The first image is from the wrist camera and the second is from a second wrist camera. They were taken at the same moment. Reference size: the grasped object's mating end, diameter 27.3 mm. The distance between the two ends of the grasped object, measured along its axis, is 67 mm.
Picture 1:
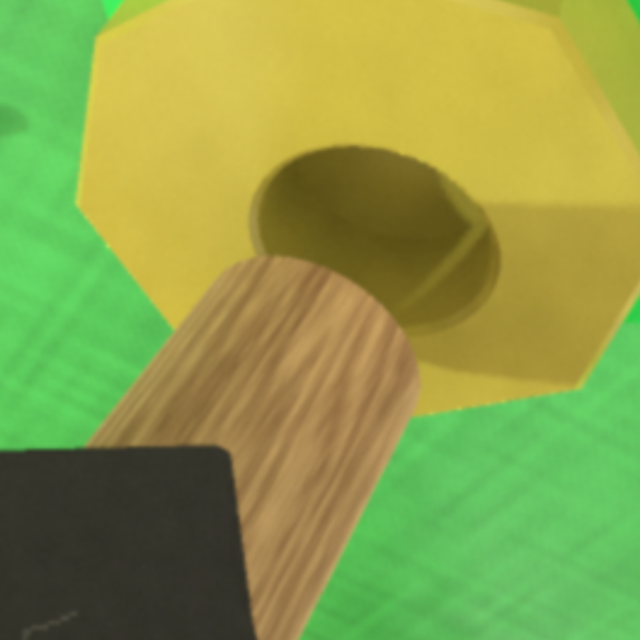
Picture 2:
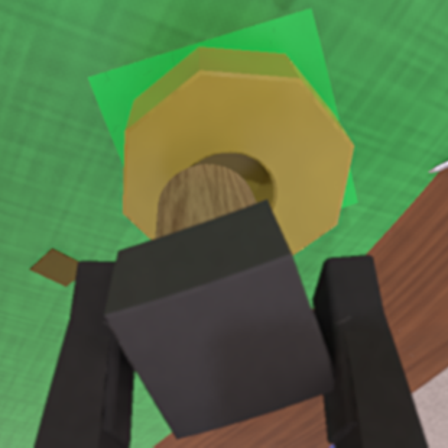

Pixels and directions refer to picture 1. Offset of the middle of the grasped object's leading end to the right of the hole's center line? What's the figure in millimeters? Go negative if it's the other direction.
-3.0
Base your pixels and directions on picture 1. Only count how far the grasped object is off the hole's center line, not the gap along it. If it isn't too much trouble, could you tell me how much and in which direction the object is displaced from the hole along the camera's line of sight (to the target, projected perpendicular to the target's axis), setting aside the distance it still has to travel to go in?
7.0 mm away from the camera
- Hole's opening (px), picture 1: (368, 245)
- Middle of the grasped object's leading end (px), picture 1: (306, 351)
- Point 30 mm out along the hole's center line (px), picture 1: (309, 430)
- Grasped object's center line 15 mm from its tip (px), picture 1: (252, 436)
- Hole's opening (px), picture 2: (227, 196)
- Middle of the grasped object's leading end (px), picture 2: (206, 210)
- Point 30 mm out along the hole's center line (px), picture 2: (234, 255)
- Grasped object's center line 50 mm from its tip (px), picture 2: (221, 307)
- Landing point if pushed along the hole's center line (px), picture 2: (205, 186)
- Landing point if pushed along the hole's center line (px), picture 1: (332, 276)
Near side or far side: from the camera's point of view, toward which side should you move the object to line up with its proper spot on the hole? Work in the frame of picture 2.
Far side
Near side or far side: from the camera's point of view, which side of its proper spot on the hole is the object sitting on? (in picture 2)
Near side
